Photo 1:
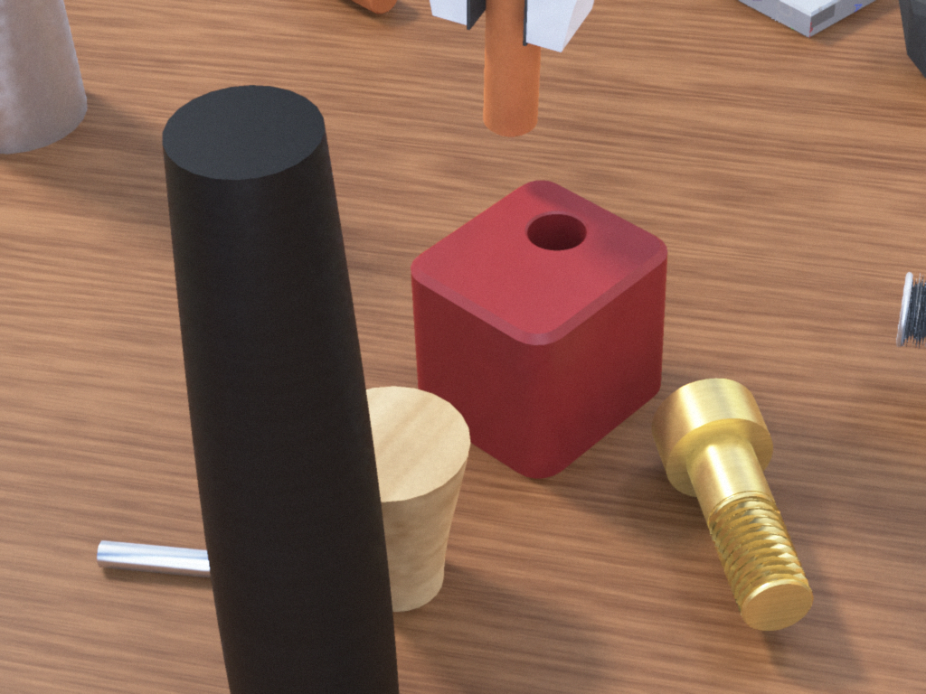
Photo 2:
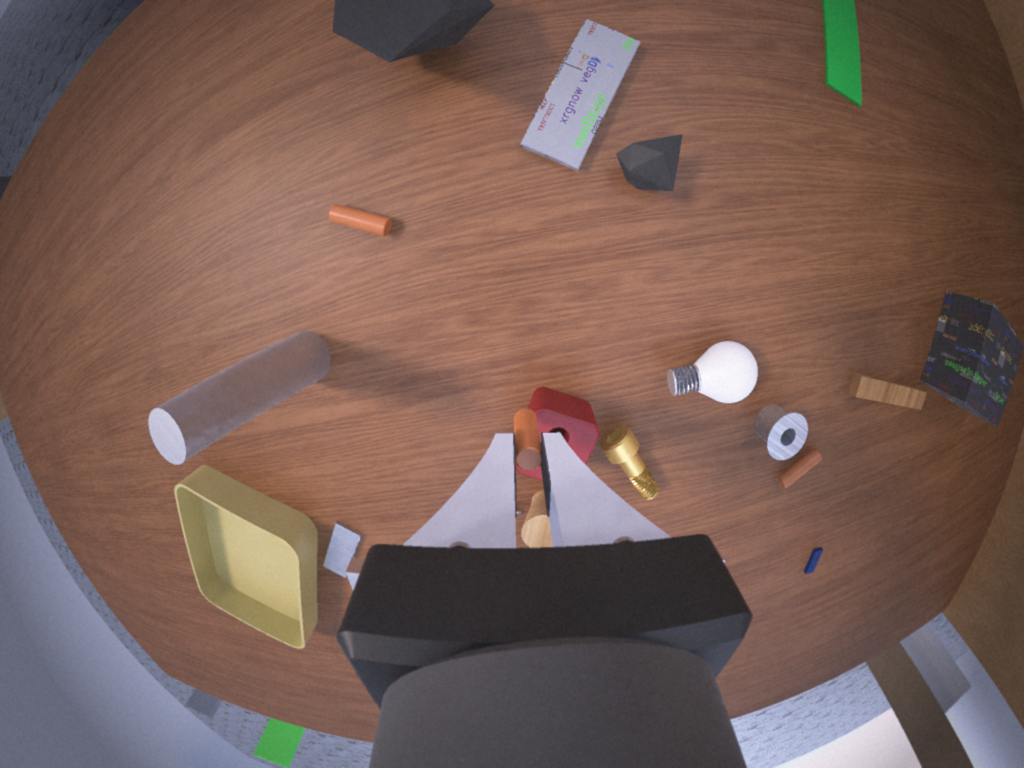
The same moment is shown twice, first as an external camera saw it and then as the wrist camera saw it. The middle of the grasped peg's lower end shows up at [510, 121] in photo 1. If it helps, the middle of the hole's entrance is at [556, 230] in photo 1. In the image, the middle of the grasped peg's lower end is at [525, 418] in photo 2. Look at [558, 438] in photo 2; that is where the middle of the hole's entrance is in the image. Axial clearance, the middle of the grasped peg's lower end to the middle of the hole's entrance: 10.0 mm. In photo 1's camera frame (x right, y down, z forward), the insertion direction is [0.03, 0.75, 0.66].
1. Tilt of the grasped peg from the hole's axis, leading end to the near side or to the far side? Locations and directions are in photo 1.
Far side
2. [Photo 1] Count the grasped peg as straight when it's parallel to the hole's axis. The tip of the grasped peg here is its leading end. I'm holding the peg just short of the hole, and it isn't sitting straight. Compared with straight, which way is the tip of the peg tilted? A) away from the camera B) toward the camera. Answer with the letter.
A
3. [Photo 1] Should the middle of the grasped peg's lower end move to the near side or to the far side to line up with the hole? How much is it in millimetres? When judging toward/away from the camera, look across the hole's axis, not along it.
Near side, 19 mm
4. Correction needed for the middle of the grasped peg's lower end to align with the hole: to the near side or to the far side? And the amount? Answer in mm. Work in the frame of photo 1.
Near side, 19 mm
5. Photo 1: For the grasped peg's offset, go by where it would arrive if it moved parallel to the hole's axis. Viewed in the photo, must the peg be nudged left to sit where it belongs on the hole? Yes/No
No
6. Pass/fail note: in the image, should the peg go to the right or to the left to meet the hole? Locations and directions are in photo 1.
To the right
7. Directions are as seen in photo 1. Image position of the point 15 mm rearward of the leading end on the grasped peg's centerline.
[512, 53]
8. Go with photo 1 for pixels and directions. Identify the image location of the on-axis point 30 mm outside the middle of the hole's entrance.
[557, 86]
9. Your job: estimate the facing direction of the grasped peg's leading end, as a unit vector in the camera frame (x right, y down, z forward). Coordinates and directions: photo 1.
[-0.01, 0.70, 0.72]
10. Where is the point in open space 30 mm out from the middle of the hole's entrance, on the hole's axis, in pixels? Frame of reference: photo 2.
[561, 471]
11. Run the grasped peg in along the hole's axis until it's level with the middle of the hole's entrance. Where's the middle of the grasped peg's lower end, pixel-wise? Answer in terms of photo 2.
[525, 409]
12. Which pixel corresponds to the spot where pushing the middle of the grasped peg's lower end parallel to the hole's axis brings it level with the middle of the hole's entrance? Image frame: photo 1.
[511, 166]
